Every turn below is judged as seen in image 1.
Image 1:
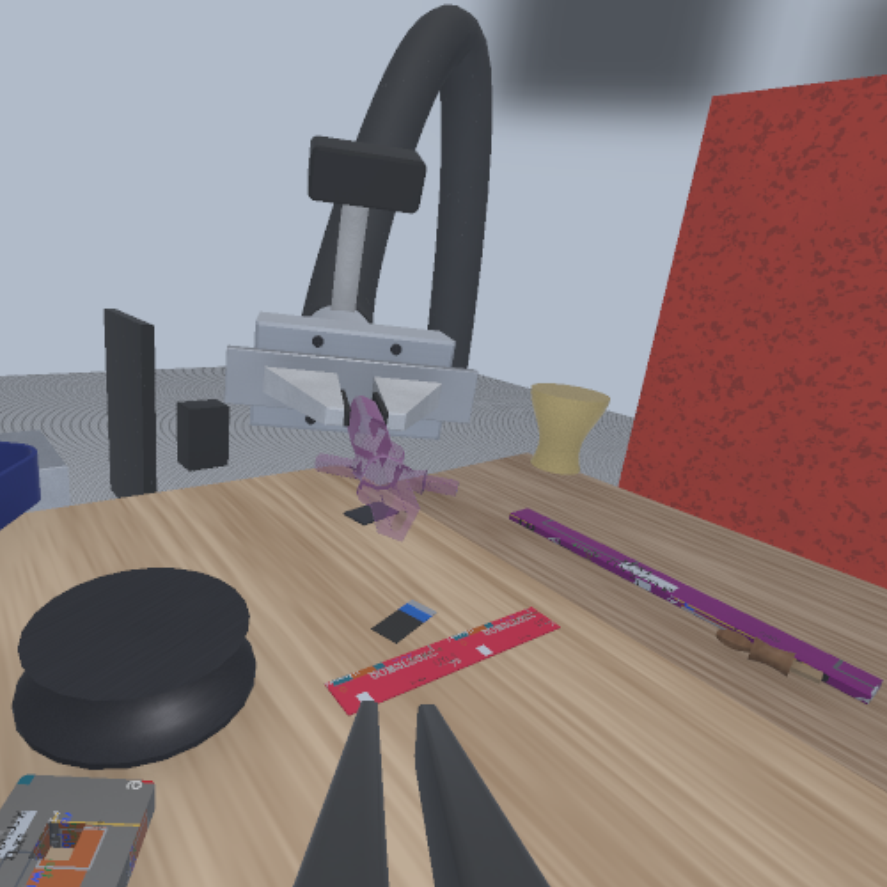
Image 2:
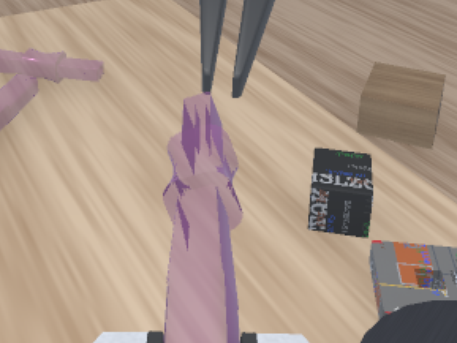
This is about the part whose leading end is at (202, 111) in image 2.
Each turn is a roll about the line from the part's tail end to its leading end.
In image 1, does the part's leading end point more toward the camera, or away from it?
Toward

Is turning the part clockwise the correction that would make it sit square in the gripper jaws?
No

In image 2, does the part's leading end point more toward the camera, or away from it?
Away
